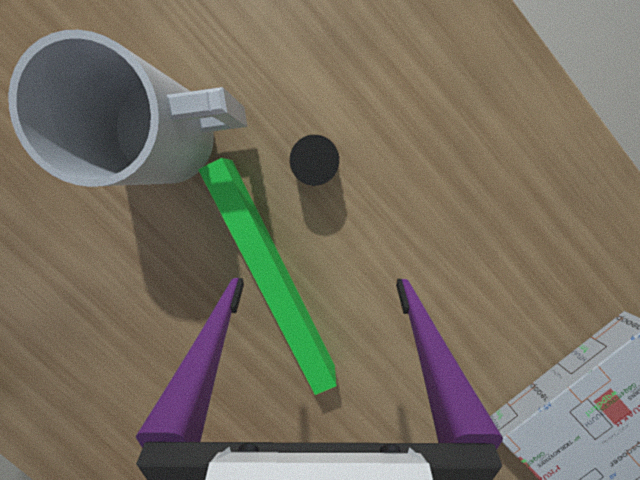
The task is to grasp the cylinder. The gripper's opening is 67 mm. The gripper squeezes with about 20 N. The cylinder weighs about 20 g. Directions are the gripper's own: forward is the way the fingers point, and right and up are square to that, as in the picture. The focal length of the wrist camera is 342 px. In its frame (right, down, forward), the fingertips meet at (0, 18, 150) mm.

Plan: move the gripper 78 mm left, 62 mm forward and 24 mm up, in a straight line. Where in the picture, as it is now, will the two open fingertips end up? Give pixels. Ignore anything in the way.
(117, 170) and (239, 170)

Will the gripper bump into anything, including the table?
Yes.

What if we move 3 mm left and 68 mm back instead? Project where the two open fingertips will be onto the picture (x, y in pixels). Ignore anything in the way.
(186, 445) and (427, 446)

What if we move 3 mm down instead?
(244, 286) and (395, 287)

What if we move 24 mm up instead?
(236, 236) and (404, 237)

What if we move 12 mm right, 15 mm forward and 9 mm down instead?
(277, 273) and (413, 274)

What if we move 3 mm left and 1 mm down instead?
(238, 283) and (390, 283)

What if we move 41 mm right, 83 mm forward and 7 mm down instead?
(332, 202) and (435, 202)

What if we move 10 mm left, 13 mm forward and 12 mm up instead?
(224, 241) and (372, 242)
